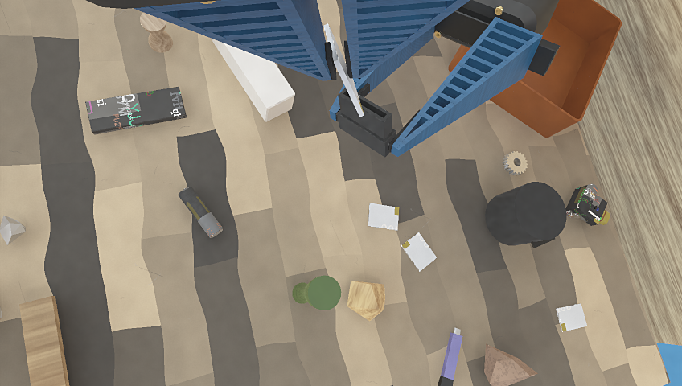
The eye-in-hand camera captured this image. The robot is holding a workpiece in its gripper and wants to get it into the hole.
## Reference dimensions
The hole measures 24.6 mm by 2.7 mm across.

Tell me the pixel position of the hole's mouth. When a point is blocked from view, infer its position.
[364, 103]

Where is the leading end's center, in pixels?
[356, 98]

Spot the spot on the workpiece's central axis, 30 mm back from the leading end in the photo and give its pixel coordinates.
[332, 45]

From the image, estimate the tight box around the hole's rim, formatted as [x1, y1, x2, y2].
[343, 90, 386, 118]

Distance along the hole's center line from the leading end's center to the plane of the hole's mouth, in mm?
9.1 mm

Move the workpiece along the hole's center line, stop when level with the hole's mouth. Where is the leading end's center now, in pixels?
[358, 110]

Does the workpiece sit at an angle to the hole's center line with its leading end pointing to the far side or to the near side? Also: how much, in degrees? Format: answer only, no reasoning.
near side, 6°

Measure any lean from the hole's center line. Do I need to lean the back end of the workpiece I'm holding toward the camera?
Yes.

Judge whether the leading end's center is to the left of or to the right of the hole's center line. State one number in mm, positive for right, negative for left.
-3.4

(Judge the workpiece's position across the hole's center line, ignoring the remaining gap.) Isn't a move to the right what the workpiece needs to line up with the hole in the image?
Yes

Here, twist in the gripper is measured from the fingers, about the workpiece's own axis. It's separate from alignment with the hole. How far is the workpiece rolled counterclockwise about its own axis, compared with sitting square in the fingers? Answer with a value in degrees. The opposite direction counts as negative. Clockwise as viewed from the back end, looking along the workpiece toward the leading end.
10

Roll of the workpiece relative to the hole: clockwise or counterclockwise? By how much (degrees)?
clockwise, 37°

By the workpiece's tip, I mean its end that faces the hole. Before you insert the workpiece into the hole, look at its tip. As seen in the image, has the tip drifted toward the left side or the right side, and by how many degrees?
The right side, 14 degrees

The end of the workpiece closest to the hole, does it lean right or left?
It leans right.

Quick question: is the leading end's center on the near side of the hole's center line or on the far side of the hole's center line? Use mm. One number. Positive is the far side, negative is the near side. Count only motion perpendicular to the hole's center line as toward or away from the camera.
-3.7
